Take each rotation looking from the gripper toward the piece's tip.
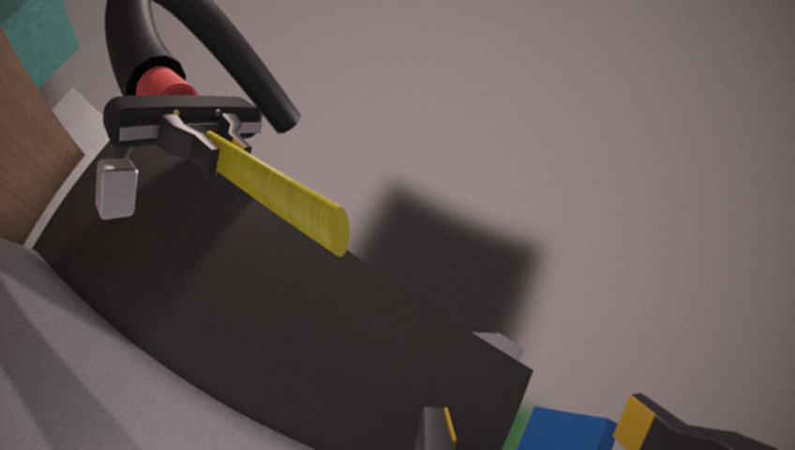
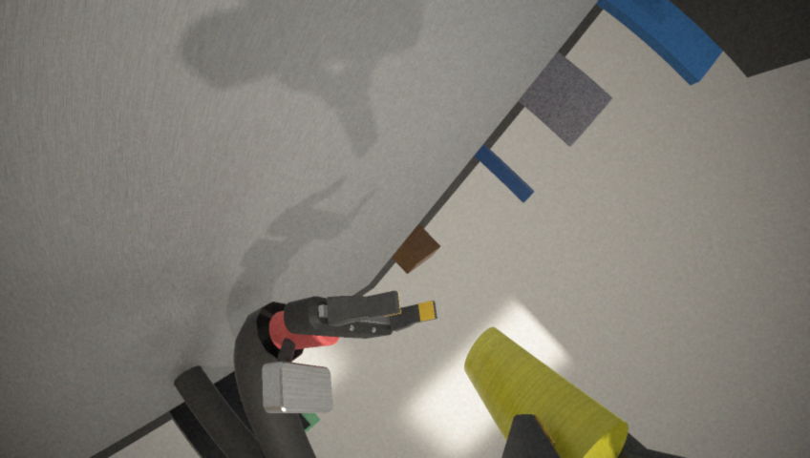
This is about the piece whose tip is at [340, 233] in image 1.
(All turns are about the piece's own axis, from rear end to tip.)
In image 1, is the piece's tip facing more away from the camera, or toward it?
toward
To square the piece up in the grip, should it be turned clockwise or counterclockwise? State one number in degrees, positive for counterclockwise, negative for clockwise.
25
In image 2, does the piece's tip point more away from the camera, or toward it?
away
